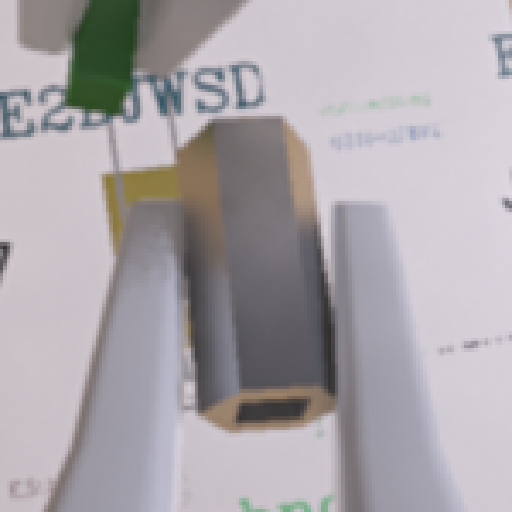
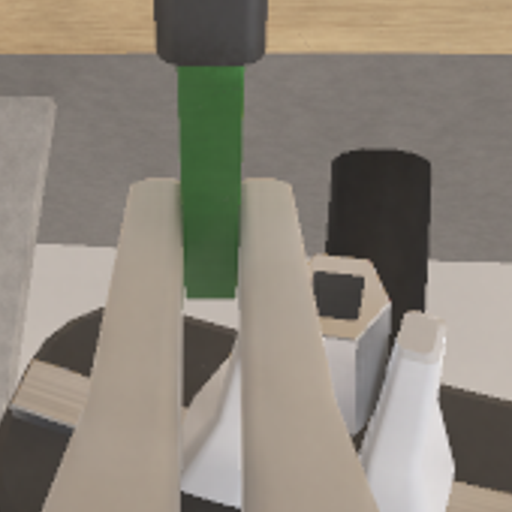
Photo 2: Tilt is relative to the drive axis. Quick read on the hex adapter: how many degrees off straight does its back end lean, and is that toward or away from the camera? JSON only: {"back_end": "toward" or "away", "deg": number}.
{"back_end": "away", "deg": 3}

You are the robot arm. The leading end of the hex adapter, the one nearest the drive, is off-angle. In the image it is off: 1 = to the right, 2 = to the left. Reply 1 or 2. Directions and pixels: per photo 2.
2

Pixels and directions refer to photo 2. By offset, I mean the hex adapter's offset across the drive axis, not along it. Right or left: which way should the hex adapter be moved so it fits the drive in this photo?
left

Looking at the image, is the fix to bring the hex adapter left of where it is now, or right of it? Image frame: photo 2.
The fix is to bring it left.

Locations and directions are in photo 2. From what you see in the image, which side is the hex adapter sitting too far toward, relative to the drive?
The right
